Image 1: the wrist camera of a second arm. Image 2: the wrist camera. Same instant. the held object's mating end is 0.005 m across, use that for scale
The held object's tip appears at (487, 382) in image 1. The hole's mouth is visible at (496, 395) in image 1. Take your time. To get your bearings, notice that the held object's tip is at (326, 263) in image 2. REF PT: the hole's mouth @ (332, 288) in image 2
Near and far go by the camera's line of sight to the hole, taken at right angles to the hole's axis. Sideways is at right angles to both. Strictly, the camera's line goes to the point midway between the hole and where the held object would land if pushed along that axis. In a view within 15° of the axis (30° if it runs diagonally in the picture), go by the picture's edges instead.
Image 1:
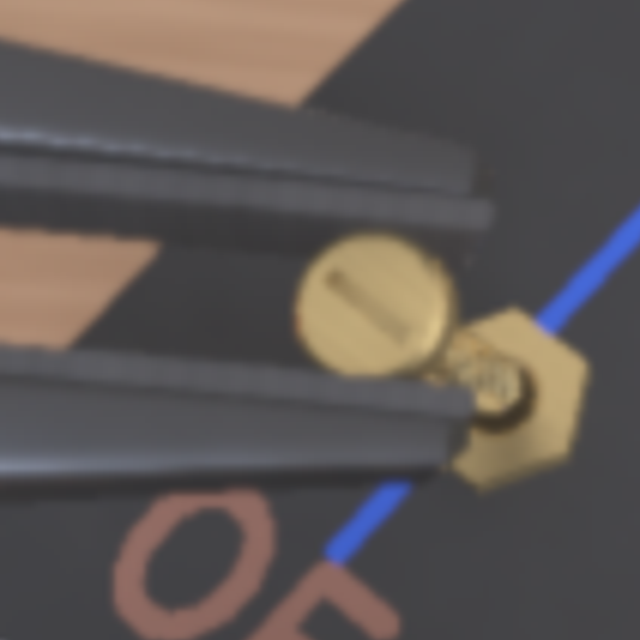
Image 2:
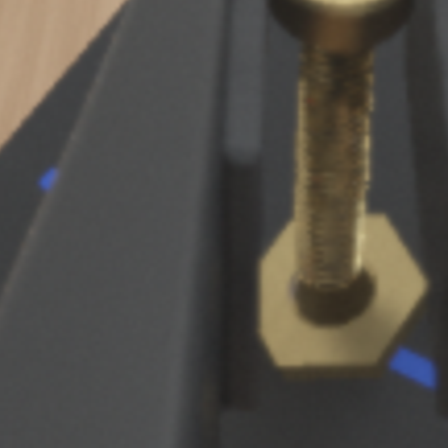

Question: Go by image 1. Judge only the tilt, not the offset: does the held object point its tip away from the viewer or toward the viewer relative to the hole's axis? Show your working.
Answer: Tip at (487, 382)
30 mm back along its center line: (386, 318)
If it were straight, that would be at (402, 202)
The difference has a component of 89.7 px toward the viewer
At about 14.01 px/mm, that's 89.7 / 14.01 = 6.4 mm
Its back end leans asin(6.4 / 30) = 12° that way, so its tip points away from the viewer
=> away
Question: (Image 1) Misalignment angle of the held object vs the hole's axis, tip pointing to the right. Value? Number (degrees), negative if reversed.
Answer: 8
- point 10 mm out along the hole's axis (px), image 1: (471, 343)
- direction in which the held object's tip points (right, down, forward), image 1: [0.17, 0.03, 0.98]
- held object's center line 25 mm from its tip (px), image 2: (337, 48)
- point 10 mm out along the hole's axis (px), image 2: (301, 212)
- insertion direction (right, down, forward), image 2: [0.28, 0.74, 0.62]
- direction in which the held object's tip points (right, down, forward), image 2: [0.03, 0.75, 0.66]
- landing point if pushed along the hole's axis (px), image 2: (336, 287)
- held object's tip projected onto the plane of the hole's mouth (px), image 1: (495, 399)
